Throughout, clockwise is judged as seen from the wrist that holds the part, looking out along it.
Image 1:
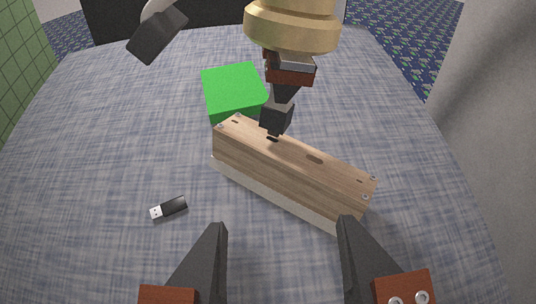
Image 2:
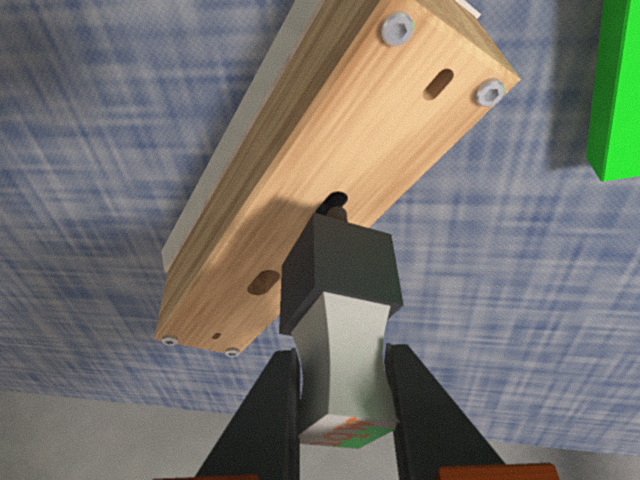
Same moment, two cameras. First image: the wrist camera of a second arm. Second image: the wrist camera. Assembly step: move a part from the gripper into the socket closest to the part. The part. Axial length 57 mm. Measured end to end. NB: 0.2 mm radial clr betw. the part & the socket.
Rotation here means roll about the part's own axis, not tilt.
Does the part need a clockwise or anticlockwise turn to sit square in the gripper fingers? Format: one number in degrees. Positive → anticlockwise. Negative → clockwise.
27
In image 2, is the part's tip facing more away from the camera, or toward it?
Away
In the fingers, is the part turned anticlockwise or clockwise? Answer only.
Clockwise
